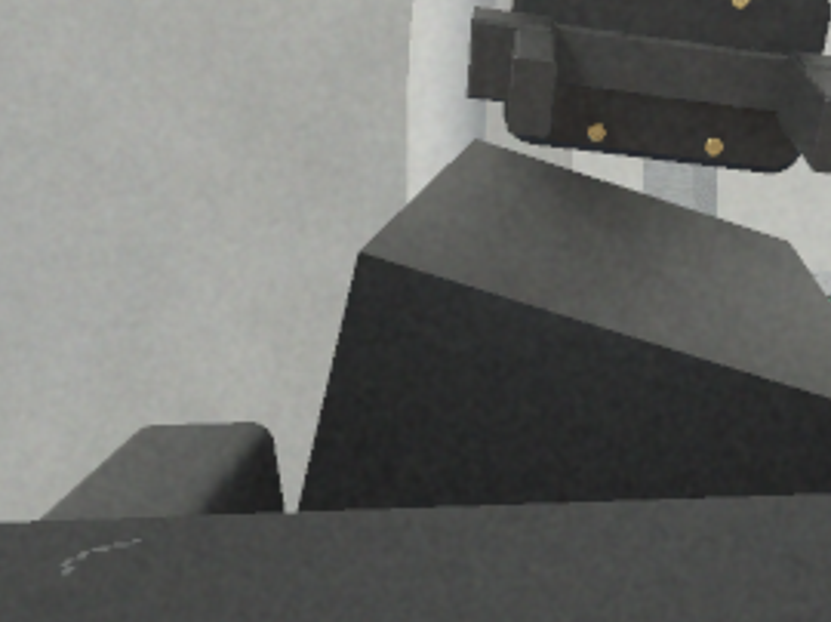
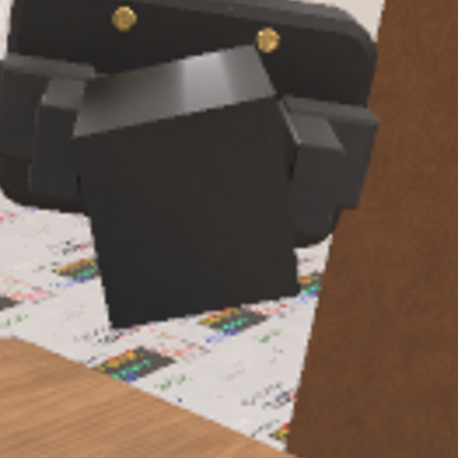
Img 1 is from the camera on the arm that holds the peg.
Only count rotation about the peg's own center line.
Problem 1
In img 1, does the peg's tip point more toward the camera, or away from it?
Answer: Away
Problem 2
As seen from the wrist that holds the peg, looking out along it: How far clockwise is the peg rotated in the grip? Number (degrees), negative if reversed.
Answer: 20
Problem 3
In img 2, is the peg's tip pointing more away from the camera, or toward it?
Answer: Toward
